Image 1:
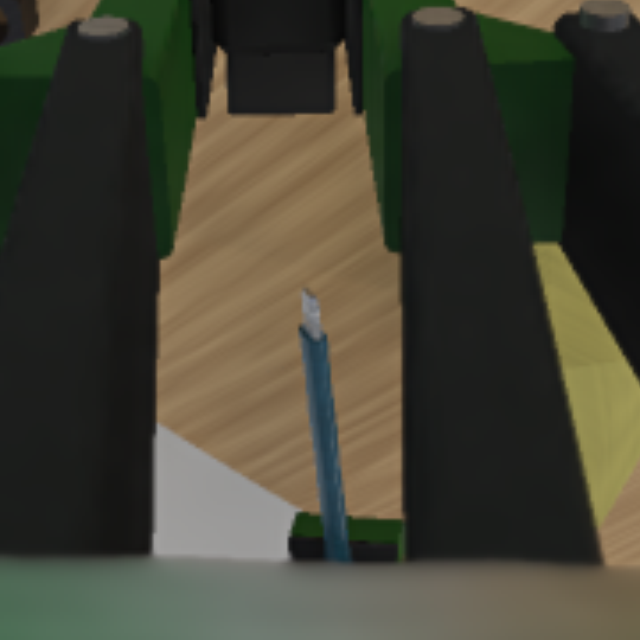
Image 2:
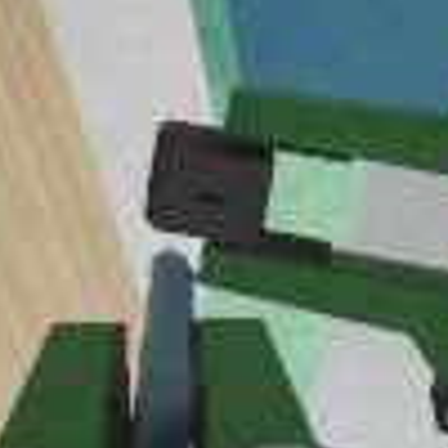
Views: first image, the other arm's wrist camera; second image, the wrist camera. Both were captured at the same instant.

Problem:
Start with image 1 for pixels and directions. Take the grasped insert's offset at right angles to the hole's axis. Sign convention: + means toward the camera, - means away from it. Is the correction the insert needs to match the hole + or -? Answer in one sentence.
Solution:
The correction is +.
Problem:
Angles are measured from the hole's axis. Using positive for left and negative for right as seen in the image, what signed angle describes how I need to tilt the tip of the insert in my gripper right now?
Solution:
-4°
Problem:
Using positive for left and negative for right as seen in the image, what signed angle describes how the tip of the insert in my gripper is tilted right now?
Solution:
4°
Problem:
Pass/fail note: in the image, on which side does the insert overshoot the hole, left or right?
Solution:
Right
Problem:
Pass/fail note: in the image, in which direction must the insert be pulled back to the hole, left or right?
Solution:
Left
